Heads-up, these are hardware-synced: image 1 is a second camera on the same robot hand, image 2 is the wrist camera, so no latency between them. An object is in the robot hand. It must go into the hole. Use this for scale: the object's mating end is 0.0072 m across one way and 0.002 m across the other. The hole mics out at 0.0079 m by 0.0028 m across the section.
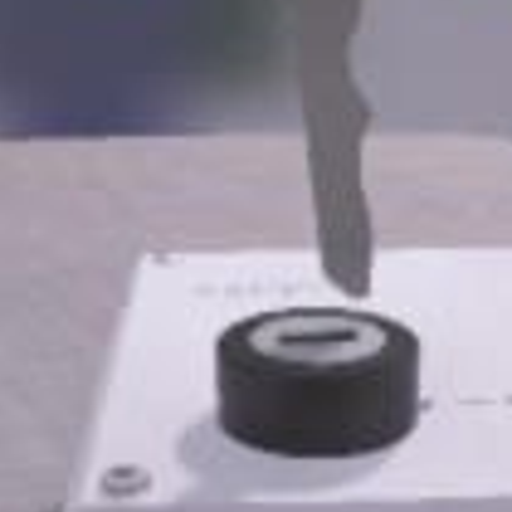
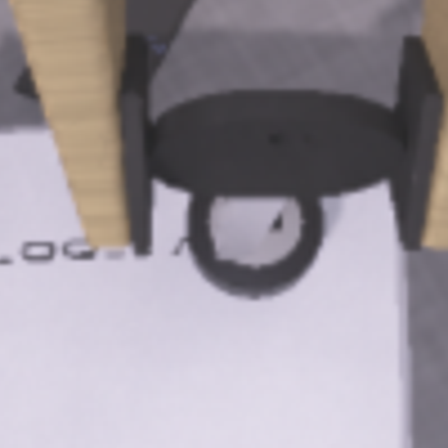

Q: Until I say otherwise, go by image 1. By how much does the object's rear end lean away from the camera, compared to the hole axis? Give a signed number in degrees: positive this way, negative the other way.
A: -2

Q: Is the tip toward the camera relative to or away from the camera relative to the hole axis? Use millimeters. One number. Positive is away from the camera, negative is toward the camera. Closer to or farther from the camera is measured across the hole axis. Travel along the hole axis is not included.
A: 6

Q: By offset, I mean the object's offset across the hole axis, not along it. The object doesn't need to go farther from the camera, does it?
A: No, it doesn't.

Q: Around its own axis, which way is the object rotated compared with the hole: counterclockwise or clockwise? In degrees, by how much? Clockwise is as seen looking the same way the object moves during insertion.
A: 0 deg

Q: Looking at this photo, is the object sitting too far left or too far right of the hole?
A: It's sitting too far right.

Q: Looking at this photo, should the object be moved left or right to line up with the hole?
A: It should be moved left.
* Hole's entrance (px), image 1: (317, 338)
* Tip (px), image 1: (360, 295)
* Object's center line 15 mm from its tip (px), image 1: (345, 151)
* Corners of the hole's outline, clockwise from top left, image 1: (276, 334), (356, 332), (359, 342), (277, 343)
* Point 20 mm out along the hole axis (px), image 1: (318, 134)
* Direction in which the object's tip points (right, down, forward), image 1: [0.13, 0.91, 0.39]
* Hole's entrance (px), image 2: (255, 221)
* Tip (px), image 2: (224, 252)
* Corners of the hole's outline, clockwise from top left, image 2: (227, 213), (282, 212), (283, 230), (228, 231)
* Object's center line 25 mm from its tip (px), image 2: (249, 202)
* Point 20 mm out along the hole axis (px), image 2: (261, 183)
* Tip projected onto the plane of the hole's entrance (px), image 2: (223, 256)
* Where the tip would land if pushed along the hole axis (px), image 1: (359, 320)

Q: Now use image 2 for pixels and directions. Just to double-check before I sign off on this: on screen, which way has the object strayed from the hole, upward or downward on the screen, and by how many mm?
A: Downward, 5 mm

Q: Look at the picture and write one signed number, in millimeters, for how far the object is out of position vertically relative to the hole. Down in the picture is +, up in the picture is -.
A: +5 mm

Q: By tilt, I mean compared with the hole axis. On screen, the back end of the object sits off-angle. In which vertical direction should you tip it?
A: Down

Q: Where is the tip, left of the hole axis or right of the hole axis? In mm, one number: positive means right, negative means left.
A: -5
